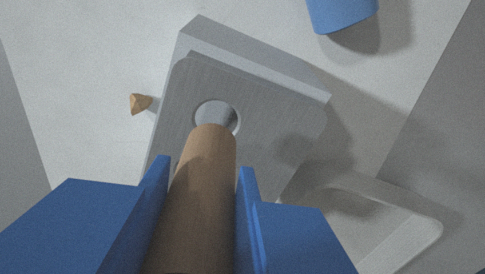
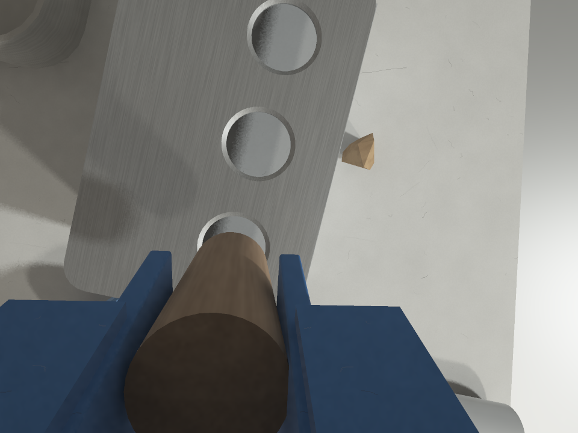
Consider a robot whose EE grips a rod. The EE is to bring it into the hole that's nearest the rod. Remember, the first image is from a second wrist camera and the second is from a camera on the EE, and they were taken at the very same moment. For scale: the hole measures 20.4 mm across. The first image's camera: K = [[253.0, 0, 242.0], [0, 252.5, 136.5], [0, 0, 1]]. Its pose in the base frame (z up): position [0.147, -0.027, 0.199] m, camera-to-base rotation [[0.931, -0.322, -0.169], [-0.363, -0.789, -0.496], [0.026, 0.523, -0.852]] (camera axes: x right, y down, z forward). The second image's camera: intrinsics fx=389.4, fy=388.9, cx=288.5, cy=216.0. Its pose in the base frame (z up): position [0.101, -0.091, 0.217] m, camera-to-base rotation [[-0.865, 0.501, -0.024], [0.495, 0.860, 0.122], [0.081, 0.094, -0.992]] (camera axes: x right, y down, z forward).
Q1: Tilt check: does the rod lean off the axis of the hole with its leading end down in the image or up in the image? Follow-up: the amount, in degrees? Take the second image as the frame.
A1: Up, 1°
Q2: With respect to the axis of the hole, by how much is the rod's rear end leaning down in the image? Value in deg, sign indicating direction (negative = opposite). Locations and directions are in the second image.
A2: 1
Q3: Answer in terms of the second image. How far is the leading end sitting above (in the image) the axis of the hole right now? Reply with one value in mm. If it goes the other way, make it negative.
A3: -1.4
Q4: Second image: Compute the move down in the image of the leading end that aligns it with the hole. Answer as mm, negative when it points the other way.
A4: -1.4
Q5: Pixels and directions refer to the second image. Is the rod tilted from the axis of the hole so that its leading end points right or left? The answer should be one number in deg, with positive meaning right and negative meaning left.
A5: -1
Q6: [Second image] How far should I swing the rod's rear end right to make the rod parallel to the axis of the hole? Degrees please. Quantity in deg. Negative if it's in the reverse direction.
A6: -1
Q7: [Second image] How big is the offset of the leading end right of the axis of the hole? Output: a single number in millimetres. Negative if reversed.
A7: 0.5
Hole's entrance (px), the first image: [216, 121]
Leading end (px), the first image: [211, 144]
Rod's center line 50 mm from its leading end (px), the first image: [189, 263]
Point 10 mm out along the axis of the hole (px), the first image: [215, 131]
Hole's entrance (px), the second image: [233, 247]
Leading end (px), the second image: [230, 268]
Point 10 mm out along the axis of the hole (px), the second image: [231, 253]
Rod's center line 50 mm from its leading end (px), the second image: [215, 359]
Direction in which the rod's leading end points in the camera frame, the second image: [-0.11, -0.12, 0.99]
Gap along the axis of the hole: 22.7 mm
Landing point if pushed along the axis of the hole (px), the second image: [235, 252]
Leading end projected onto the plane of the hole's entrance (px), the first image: [215, 118]
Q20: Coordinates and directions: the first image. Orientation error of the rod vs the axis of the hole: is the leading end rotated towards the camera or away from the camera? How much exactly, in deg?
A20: Away, 1°
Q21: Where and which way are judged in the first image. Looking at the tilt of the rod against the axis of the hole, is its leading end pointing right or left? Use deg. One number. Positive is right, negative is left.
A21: 1
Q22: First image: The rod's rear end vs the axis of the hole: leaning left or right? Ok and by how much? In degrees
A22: Left, 1°
